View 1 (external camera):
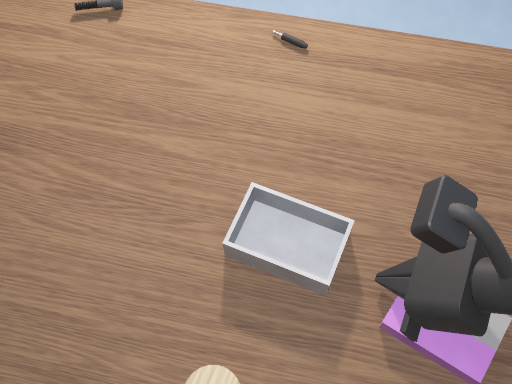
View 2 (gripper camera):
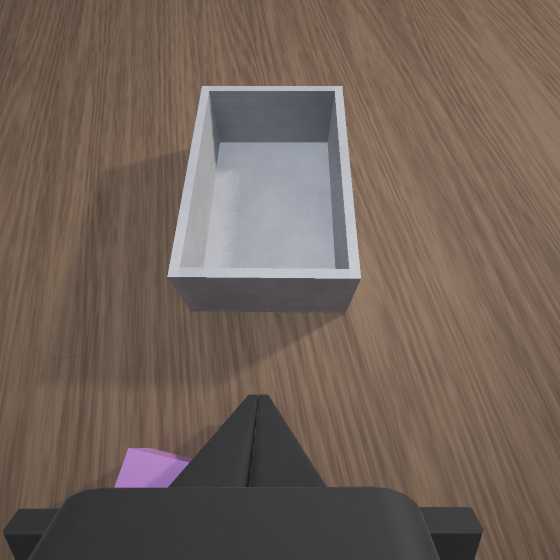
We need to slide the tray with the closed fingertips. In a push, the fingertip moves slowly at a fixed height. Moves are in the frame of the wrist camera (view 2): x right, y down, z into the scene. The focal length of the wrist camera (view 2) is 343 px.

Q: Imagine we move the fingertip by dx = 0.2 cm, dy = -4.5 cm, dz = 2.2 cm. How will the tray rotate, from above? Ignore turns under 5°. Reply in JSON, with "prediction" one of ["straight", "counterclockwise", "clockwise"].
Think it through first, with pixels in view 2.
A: The push goes from (258, 400) to (266, 283).
In view 2, it goes mostly up.
The center of mass is at (270, 199). Projected to the push's height, it's at (270, 205).
The push's line passes through the center of mass.
Pushing up, through the center of mass, slides it with almost no turn.
Answer: {"prediction": "straight"}

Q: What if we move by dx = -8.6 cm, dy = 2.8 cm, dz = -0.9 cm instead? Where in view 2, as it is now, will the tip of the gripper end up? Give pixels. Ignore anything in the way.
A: (18, 487)

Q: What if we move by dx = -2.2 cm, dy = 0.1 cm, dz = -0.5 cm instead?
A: (199, 407)

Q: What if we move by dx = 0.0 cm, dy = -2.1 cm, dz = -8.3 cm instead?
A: (223, 454)

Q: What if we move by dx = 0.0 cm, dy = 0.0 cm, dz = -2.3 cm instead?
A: (254, 425)

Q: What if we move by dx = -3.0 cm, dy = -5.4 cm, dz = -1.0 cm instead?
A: (172, 257)
